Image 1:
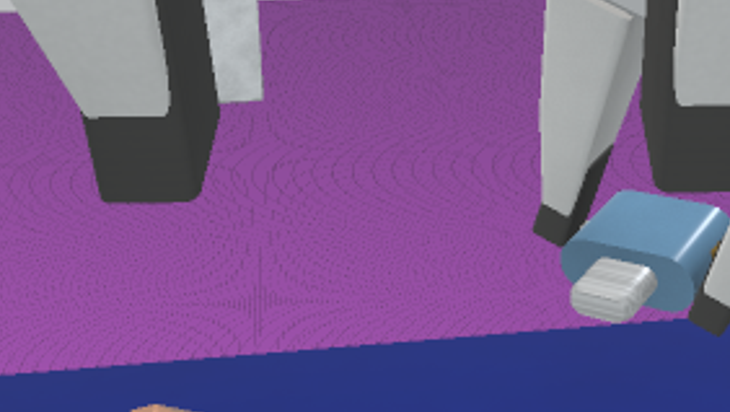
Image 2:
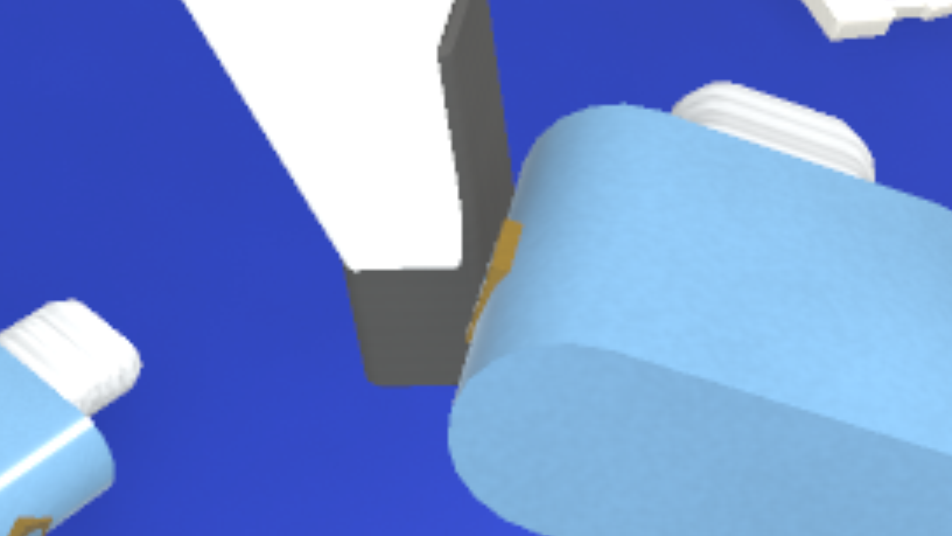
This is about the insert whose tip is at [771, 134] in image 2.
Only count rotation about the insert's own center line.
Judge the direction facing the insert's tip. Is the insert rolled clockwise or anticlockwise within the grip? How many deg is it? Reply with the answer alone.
Anticlockwise, 22.0 degrees

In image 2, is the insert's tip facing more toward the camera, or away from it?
Away

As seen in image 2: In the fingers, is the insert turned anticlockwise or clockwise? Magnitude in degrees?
Clockwise, 22.0 degrees

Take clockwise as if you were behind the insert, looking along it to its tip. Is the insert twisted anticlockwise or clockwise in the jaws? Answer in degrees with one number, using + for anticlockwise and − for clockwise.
-22.0
